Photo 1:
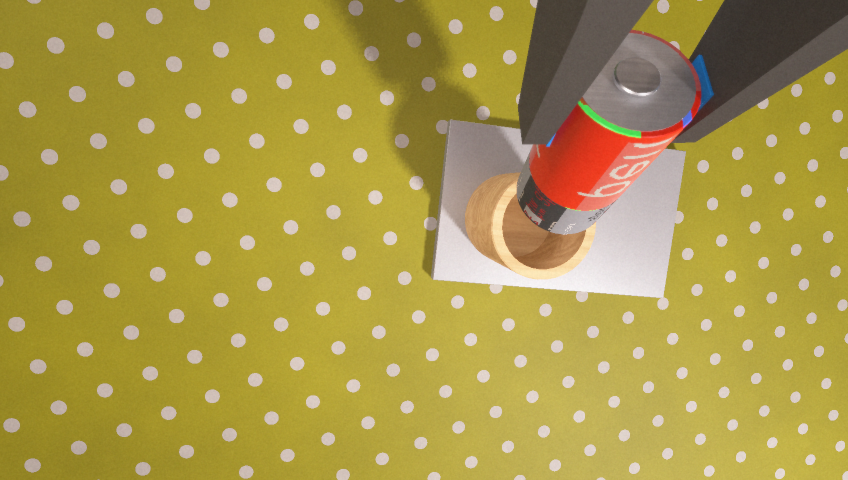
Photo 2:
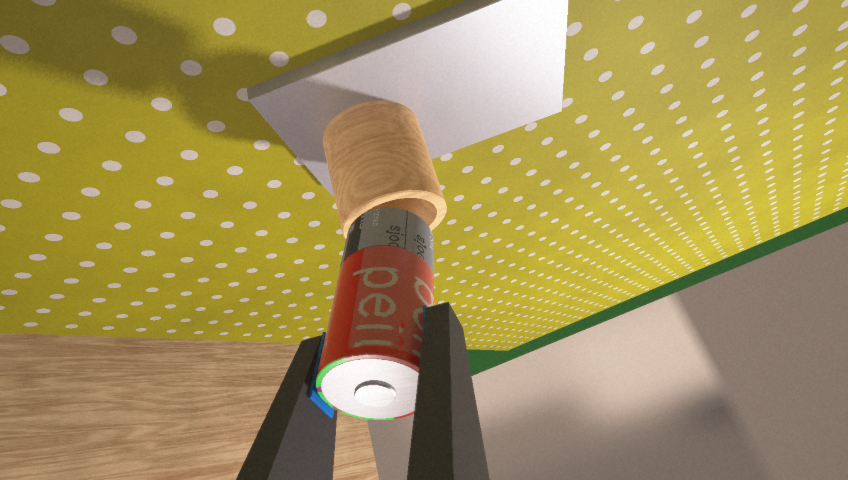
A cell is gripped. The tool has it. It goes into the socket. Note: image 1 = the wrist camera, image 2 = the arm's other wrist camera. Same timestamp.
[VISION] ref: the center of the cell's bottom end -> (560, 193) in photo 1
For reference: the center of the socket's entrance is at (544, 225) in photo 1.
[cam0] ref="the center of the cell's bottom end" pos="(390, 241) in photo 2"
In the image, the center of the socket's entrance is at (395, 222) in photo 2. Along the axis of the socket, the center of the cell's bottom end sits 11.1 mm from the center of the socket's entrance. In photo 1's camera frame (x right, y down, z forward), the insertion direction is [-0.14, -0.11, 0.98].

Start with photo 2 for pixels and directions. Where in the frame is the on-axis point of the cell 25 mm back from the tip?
(384, 304)
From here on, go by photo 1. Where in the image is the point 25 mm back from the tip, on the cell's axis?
(590, 148)
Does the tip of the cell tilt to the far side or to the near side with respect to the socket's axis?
far side
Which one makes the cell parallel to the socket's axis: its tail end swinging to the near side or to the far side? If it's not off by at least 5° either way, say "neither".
far side
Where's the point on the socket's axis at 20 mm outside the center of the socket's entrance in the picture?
(573, 231)
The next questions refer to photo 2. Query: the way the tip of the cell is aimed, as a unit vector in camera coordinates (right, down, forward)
[0.01, -0.65, 0.76]
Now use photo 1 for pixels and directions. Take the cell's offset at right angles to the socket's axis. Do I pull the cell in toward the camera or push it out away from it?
Push it out away from the camera, 1 mm.
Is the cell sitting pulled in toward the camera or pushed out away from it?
Pulled in toward the camera, 1 mm.
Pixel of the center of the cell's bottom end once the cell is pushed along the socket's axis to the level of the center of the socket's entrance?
(545, 193)
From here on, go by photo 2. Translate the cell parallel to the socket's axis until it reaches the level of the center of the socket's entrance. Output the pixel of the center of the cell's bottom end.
(382, 210)
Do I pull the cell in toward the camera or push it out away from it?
Push it out away from the camera, 10 mm.
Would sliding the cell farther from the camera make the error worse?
No
